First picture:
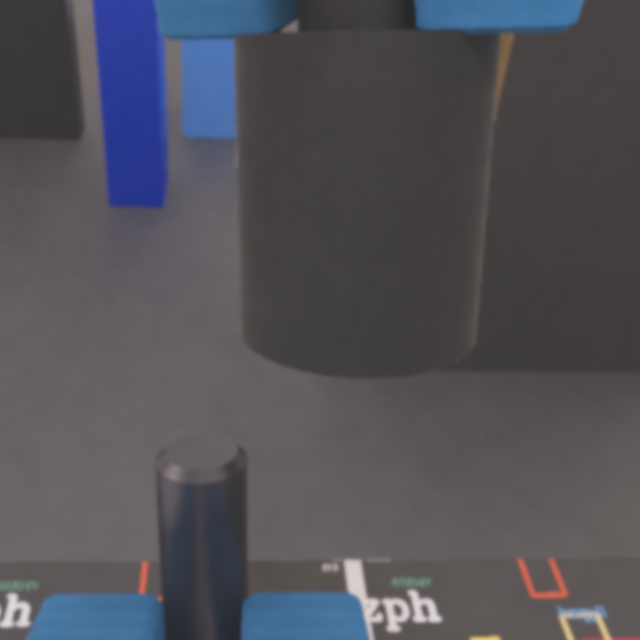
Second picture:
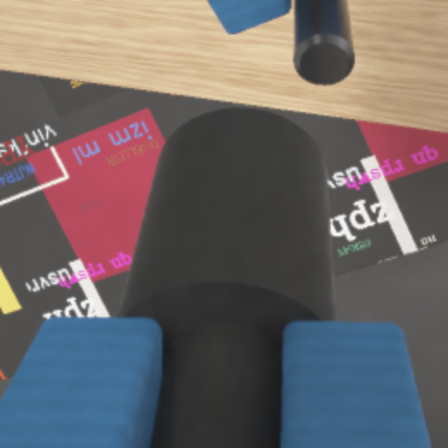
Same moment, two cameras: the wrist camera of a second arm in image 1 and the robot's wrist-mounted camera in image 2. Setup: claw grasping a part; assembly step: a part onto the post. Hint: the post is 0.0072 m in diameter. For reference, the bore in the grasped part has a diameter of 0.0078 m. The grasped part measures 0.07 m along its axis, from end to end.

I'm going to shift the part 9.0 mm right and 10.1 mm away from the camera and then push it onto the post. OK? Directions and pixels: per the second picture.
No. That move goes the wrong way. Move the part 9.0 mm right and 10.1 mm toward the camera. Then slide it straight on.
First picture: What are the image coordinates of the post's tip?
(201, 450)
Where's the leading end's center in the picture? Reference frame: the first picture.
(355, 331)
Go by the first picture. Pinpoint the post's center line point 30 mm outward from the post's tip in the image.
(190, 48)
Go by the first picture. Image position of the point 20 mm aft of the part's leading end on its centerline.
(362, 80)
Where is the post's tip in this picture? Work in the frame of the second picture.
(324, 63)
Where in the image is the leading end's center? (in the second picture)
(242, 175)
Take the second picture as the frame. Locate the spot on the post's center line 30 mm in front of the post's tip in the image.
(337, 273)
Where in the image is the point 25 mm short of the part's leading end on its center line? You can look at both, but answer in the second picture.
(222, 383)
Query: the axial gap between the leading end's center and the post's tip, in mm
8.0 mm
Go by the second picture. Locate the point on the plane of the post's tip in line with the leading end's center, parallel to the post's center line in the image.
(246, 131)
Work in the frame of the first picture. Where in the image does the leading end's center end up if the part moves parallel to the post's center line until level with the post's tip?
(352, 419)
